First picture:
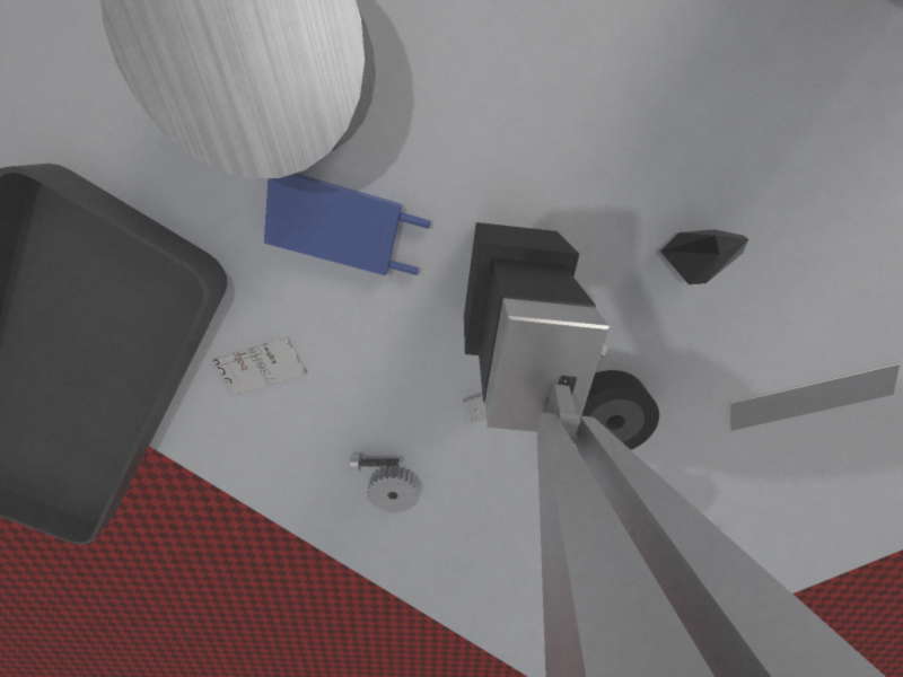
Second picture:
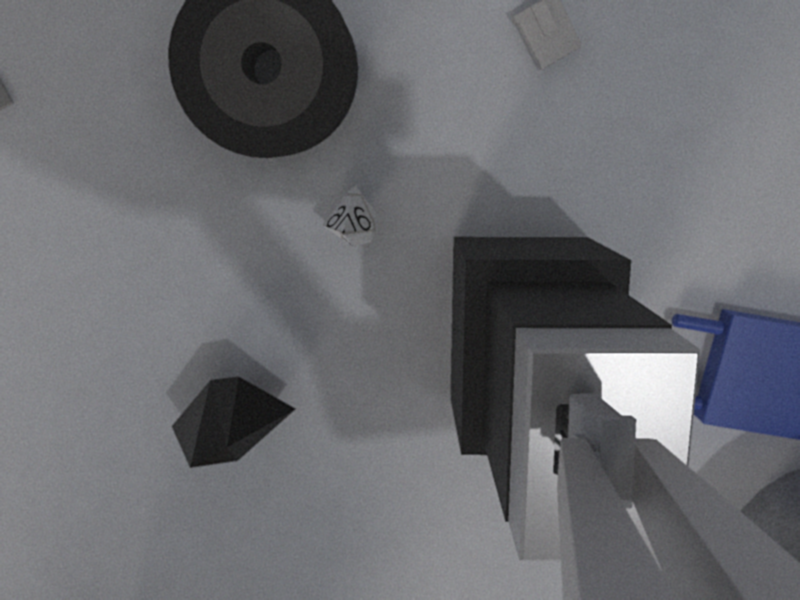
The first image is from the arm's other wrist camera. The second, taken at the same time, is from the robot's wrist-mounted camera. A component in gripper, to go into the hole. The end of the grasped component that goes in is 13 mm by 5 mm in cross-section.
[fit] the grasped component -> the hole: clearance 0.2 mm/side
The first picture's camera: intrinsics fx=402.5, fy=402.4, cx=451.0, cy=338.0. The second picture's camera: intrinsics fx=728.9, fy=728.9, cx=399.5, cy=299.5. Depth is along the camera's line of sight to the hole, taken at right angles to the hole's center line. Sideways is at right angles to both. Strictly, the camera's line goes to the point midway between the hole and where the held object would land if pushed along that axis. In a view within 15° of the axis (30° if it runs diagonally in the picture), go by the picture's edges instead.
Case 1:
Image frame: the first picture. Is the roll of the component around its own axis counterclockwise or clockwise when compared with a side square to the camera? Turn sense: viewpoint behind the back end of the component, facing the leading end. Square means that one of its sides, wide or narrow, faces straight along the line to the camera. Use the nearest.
clockwise
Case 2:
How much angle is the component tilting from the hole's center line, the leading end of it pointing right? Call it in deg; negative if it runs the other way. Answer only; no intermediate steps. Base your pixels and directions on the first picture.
+6
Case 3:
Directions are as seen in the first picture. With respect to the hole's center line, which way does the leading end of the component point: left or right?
right
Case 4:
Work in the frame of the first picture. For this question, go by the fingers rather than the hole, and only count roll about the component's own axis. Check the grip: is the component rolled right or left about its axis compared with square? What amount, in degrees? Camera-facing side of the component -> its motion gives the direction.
0°
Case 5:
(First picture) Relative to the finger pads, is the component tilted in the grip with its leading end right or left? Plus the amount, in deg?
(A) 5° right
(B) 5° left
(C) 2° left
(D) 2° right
A
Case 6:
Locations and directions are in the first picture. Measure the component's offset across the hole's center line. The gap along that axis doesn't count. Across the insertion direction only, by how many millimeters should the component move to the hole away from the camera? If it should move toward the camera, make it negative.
-1.2 mm
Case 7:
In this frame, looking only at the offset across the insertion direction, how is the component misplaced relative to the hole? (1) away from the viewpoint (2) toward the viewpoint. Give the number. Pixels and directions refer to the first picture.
1
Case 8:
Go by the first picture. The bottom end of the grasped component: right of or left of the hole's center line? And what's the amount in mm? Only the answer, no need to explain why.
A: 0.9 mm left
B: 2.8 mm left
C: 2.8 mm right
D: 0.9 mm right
B
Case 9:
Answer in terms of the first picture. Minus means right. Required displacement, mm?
-2.8 mm
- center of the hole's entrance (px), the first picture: [563, 393]
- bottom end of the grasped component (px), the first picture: [556, 400]
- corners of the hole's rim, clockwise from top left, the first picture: [560, 375], [577, 376], [567, 411], [550, 410]
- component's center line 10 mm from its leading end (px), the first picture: [561, 422]
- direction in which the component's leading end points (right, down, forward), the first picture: [0.10, -0.50, 0.86]
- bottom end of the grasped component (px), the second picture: [581, 428]
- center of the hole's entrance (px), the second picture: [569, 439]
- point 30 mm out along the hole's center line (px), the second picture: [619, 527]
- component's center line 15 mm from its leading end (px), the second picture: [613, 460]
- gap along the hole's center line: 0.7 mm
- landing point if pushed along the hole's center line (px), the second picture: [580, 427]
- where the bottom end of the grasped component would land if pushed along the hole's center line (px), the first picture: [556, 399]
